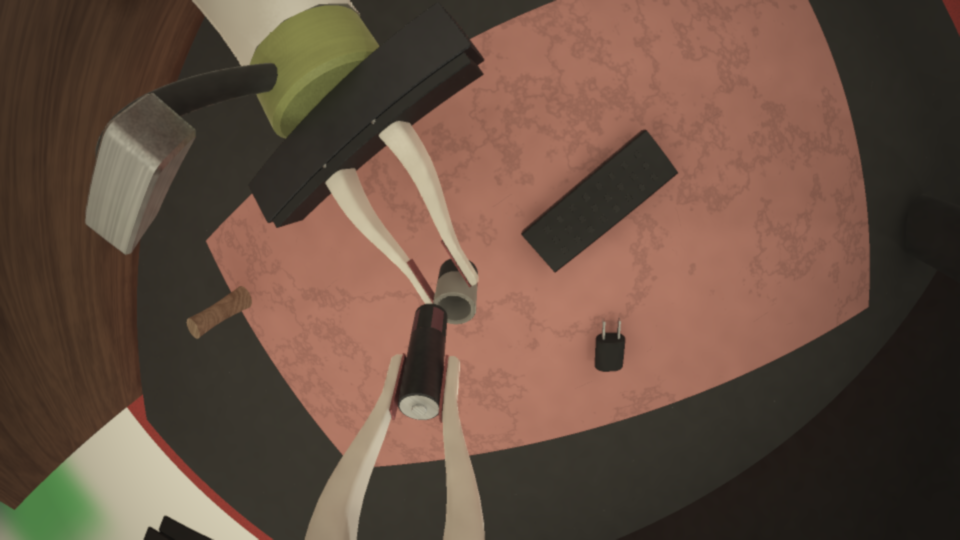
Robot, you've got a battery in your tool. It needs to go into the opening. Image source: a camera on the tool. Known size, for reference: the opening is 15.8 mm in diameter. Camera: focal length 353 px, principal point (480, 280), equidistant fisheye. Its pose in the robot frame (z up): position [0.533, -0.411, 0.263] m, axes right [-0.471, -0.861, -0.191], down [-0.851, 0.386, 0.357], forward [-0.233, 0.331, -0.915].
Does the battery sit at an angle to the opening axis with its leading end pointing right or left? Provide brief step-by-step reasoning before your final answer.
Leading end at (431, 316)
50 mm back along its center line: (419, 408)
If it were straight, that would be at (413, 417)
The difference has a component of 4.8 px right
At about 3.01 px/mm, that's 4.8 / 3.01 = 1.6 mm
Its tail end leans asin(1.6 / 50) = 2° that way, so its leading end points left
So: Left
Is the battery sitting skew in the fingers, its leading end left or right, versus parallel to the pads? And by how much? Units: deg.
3° left
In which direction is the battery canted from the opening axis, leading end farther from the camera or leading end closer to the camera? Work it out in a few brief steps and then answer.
Leading end at (431, 316)
50 mm back along its center line: (419, 408)
If it were straight, that would be at (413, 417)
The difference has a component of 9.2 px closer to the camera
At about 1.44 px/mm, that's 9.2 / 1.44 = 6.4 mm
Its tail end leans asin(6.4 / 50) = 7° that way, so its leading end points farther from the camera
So: Farther
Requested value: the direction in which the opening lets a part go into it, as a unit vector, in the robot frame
[0.33, 0.00, -0.94]
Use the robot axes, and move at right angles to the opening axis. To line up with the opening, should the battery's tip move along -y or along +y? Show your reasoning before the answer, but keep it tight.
Move right ≈ 9.8 mm, along [-0.62, -0.76, -0.22]
Move farther from the camera ≈ 5.4 mm, along [-0.71, 0.65, -0.25]
y: 9.8 × -0.76 + 5.4 × 0.65 = -3.9 mm
So: -y
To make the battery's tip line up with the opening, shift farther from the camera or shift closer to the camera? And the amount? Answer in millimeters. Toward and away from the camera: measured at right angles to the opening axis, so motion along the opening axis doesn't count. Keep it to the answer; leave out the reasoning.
5.4 mm farther
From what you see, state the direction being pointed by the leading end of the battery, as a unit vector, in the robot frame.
[0.26, 0.11, -0.96]
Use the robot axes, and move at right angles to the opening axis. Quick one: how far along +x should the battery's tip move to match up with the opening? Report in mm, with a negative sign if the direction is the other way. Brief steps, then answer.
Move right ≈ 9.8 mm, along [-0.62, -0.76, -0.22]
Move farther from the camera ≈ 5.4 mm, along [-0.71, 0.65, -0.25]
x: 9.8 × -0.62 + 5.4 × -0.71 = -9.9 mm
So: -9.9
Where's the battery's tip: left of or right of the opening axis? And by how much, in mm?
9.8 mm left
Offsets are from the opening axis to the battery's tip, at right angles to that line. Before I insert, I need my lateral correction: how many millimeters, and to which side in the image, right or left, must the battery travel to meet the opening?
9.8 mm, right
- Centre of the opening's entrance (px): (454, 309)
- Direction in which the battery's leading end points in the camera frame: [-0.03, -0.52, 0.85]
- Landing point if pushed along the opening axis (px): (434, 297)
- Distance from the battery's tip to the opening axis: 11.2 mm
